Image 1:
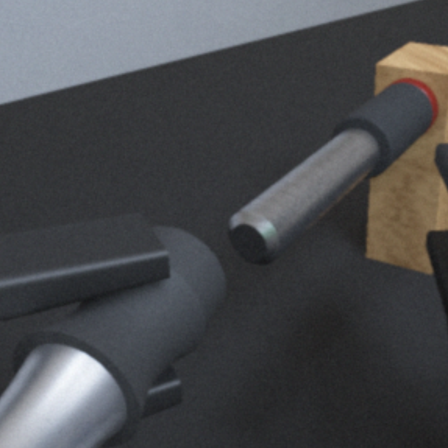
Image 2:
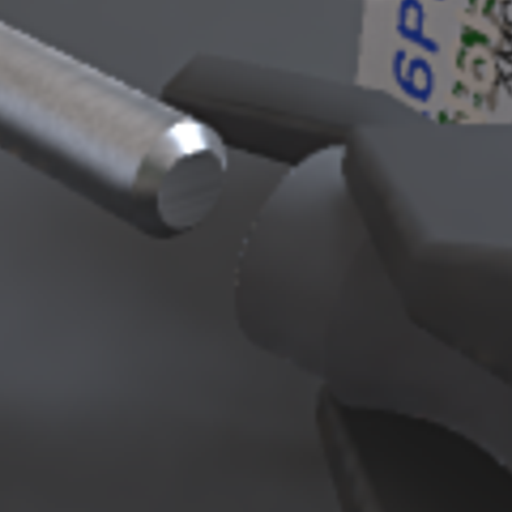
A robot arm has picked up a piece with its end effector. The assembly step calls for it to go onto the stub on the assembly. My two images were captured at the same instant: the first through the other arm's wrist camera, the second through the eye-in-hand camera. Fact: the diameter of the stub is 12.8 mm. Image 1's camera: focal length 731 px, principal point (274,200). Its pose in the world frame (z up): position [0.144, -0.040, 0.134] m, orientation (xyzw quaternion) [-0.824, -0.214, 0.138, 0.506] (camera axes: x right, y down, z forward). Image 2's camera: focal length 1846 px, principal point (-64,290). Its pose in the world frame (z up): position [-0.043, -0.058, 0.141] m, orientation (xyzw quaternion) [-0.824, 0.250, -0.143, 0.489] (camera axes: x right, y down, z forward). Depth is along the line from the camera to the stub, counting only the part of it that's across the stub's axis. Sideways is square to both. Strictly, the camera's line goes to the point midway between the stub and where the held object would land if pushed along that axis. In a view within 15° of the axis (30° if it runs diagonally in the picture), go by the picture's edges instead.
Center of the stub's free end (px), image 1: (248,242)
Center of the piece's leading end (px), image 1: (177,272)
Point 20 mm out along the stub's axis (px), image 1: (192,289)
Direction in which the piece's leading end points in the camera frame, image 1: [0.36, -0.46, 0.81]
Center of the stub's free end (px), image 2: (191,188)
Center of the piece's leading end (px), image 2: (304,247)
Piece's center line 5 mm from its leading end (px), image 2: (347,267)
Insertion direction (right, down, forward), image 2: [-0.55, -0.40, 0.73]
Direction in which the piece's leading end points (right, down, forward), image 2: [-0.67, -0.39, 0.63]
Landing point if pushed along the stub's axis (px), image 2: (167,172)
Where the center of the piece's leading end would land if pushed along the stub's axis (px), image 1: (234,227)

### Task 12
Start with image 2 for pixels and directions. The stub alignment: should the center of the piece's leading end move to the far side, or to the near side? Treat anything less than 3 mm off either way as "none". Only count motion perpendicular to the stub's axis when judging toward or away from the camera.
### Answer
Far side

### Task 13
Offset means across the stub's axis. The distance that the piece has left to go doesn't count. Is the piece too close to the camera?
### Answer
Yes.

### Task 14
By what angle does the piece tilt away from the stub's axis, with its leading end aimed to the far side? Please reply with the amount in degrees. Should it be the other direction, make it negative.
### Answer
-8

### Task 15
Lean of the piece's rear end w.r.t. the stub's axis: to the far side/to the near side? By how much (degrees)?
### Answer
Far side, 8°

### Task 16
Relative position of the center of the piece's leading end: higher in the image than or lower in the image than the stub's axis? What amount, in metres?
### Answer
0.000 m

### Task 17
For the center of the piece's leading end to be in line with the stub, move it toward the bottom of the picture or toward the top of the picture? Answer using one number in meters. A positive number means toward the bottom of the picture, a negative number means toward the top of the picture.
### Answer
0.000
